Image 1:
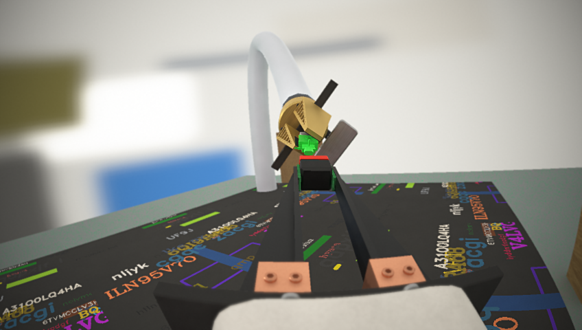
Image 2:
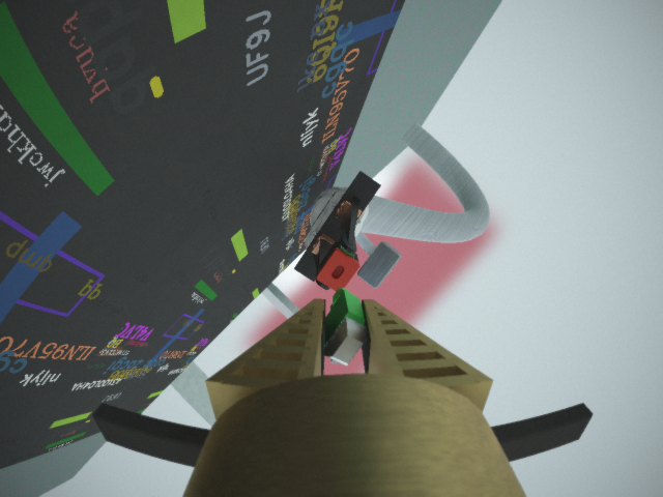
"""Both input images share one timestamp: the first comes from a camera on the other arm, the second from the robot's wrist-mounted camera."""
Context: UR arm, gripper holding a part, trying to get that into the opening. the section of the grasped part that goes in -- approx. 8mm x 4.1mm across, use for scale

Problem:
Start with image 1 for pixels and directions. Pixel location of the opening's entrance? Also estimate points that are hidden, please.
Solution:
(313, 166)
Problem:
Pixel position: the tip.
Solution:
(308, 153)
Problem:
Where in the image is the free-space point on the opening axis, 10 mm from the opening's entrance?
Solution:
(312, 161)
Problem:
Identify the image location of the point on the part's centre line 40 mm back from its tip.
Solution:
(307, 138)
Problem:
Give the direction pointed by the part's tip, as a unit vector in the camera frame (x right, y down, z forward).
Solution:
[-0.04, 0.40, -0.92]
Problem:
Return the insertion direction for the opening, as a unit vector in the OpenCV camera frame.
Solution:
[0.01, 0.36, -0.93]
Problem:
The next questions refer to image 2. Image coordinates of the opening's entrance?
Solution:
(338, 272)
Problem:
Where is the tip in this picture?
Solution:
(338, 294)
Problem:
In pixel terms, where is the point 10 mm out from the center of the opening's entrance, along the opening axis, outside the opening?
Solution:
(338, 278)
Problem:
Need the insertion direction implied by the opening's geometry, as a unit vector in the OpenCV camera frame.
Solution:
[-0.01, -0.24, 0.97]
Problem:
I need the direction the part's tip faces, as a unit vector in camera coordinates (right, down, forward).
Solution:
[-0.07, -0.22, 0.97]
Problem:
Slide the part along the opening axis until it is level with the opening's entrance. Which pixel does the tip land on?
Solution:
(338, 275)
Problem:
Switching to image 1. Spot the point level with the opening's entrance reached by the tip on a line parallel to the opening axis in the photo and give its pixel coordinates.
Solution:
(311, 165)
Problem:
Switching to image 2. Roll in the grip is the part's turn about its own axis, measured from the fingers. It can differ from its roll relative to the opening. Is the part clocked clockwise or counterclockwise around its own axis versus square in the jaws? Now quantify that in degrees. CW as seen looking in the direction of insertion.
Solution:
clockwise, 30°
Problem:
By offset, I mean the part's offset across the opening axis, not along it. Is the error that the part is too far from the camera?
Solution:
Yes
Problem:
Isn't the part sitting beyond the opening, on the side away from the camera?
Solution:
Yes
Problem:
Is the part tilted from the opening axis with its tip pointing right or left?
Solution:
left
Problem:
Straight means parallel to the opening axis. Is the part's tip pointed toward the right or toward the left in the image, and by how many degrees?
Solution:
Toward the left, 3°
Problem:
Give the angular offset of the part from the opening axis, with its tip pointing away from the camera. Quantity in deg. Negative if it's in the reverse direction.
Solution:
1
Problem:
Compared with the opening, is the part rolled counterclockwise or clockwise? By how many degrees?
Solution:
counterclockwise, 3°
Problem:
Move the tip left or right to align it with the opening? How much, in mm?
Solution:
left, 0.1 mm
